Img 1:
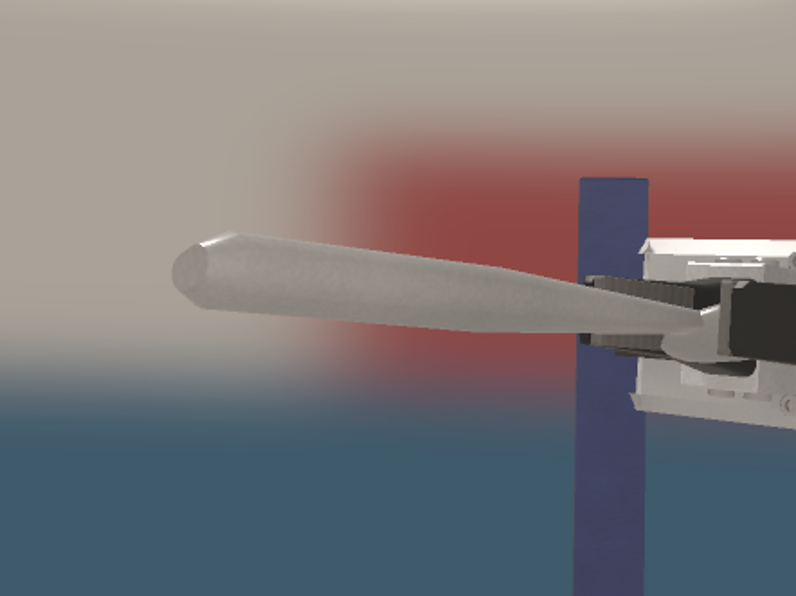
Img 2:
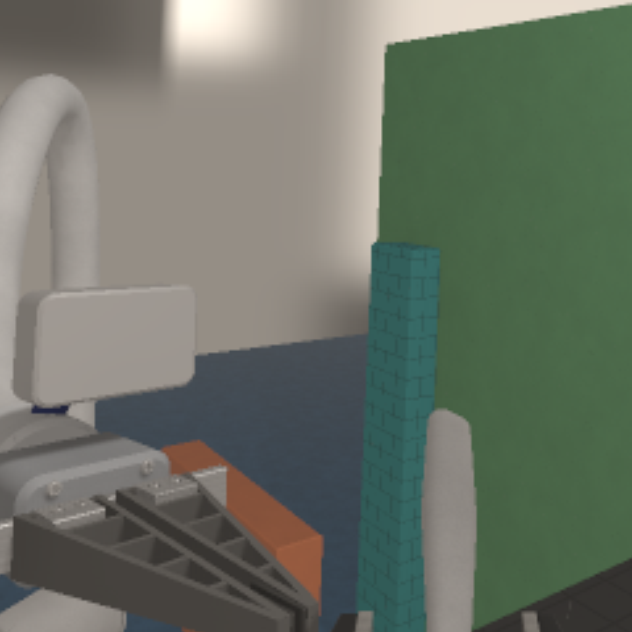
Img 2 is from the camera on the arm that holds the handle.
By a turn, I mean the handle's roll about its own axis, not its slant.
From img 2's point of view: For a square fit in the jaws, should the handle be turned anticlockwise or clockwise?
Anticlockwise
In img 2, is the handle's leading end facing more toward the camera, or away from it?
Away
